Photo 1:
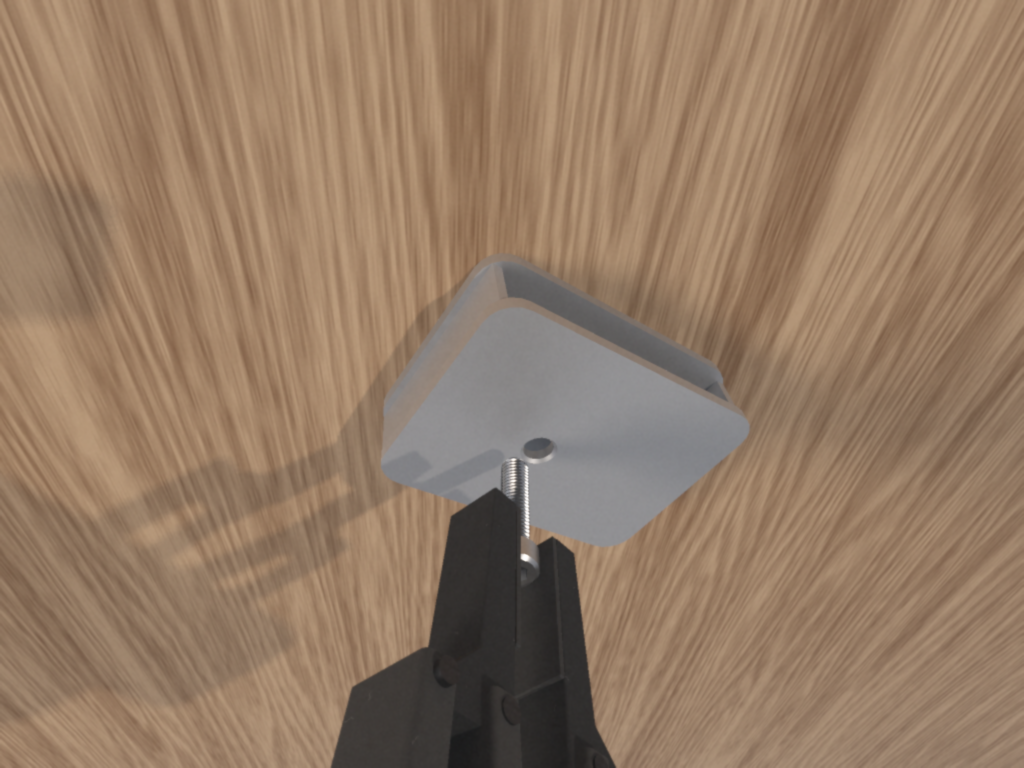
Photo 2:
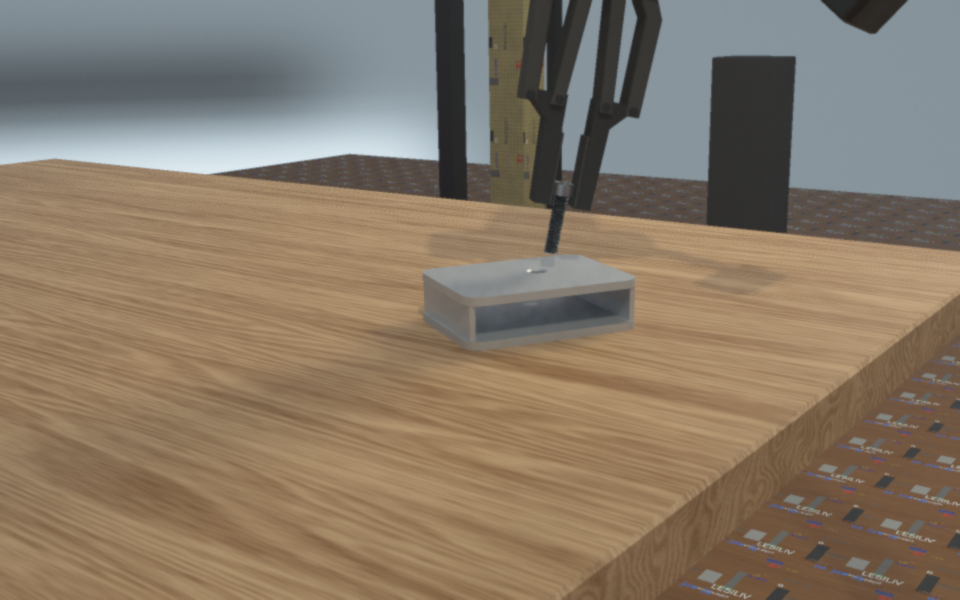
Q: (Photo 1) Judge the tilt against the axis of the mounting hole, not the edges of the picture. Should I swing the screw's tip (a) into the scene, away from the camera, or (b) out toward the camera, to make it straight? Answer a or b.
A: b
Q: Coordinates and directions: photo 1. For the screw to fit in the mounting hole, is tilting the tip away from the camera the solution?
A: No
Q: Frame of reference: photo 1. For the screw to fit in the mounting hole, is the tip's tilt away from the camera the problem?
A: Yes
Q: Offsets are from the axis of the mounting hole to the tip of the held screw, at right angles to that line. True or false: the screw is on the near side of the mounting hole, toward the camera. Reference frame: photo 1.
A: True
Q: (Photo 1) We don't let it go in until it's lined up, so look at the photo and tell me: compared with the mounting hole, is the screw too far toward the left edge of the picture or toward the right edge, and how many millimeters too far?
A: Toward the left edge, 7.9 mm
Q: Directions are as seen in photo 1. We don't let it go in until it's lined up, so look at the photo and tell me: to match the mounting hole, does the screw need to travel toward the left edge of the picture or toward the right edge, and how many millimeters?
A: Toward the right edge, 7.9 mm
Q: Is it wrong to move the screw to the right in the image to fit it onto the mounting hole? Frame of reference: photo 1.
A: No
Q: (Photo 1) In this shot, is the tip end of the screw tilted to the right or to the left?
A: It's tilted to the right.
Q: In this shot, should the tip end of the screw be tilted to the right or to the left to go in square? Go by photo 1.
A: It should be tilted to the left.
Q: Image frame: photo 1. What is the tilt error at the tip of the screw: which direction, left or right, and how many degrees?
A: Right, 6.2°
